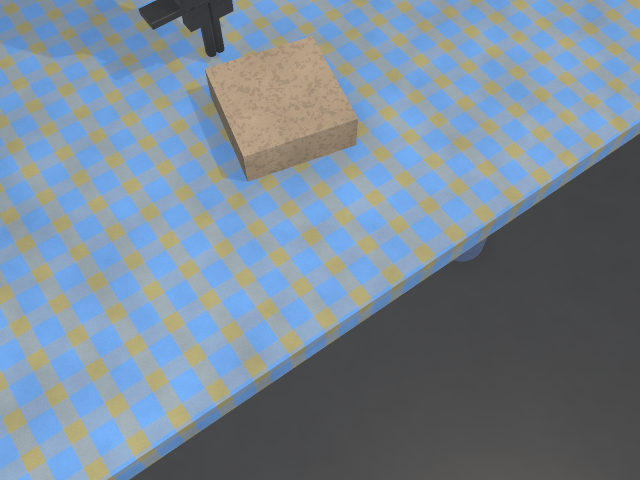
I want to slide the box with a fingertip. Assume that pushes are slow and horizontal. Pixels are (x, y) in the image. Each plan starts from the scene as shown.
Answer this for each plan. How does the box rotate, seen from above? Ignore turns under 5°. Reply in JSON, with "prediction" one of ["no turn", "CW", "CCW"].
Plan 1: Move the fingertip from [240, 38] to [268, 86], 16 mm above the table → {"prediction": "no turn"}
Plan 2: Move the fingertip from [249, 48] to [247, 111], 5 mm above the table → {"prediction": "CCW"}
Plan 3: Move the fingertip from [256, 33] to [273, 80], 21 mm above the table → {"prediction": "no turn"}
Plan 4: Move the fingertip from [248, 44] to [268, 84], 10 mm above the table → {"prediction": "no turn"}
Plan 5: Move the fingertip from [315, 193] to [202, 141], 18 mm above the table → {"prediction": "CW"}
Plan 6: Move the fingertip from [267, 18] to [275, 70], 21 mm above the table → {"prediction": "no turn"}
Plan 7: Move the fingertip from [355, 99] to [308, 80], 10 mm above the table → {"prediction": "CCW"}
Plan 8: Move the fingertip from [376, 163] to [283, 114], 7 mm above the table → {"prediction": "CCW"}
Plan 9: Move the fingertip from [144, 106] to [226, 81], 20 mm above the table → {"prediction": "CW"}
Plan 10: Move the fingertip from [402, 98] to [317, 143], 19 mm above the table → {"prediction": "CW"}
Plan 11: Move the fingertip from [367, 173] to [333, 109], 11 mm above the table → {"prediction": "CCW"}
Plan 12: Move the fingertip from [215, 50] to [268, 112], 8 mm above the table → {"prediction": "CCW"}
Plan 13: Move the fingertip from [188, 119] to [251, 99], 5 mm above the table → {"prediction": "CW"}
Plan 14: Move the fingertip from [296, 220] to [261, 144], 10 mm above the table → {"prediction": "CW"}
